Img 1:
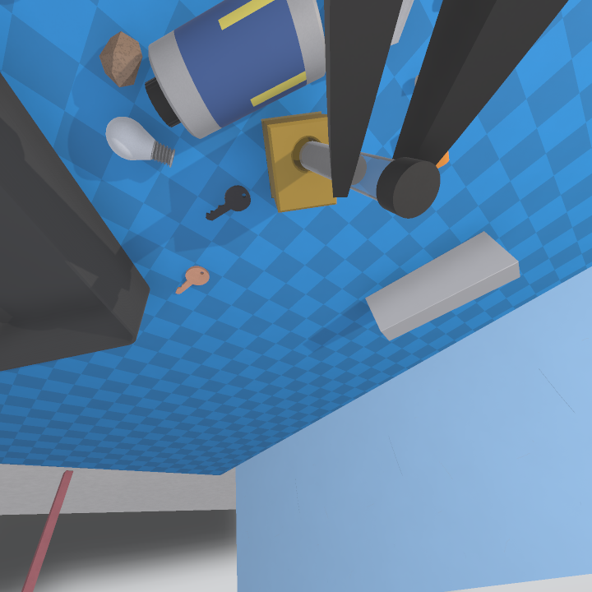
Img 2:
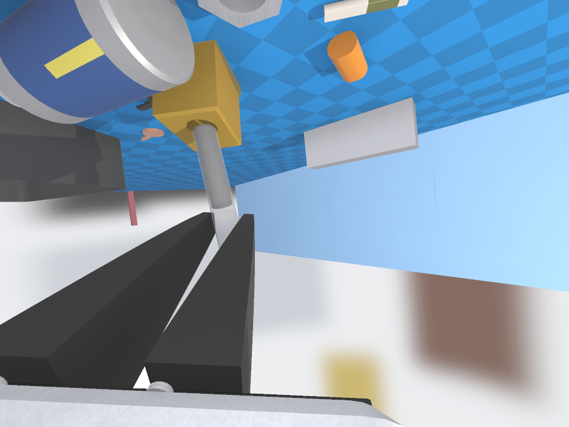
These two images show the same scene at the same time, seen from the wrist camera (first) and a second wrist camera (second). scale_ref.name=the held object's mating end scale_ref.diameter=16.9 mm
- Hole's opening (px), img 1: (307, 155)
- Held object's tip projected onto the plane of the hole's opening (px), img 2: (204, 128)
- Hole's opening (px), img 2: (201, 128)
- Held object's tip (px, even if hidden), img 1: (310, 155)
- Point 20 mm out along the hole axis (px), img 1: (313, 159)
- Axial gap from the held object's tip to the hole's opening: 0.2 cm

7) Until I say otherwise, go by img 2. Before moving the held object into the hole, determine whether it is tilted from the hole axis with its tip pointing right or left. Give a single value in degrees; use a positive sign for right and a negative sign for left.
-9.9

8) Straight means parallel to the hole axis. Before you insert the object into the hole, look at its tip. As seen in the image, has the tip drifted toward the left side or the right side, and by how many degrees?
The left side, 9.9 degrees
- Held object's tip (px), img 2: (204, 130)
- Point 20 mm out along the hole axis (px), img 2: (202, 153)
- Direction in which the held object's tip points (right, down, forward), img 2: [-0.27, -0.95, 0.16]
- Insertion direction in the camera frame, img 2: [-0.09, -0.98, 0.15]
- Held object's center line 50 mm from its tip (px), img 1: (345, 167)
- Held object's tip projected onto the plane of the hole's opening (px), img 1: (310, 155)

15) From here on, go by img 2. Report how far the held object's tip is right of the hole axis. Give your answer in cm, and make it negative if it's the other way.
0.2

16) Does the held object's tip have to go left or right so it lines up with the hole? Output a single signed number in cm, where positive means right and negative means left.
-0.2

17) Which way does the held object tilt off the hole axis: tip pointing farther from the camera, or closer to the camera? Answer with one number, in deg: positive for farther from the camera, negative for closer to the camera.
4.4
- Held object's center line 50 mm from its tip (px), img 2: (219, 193)
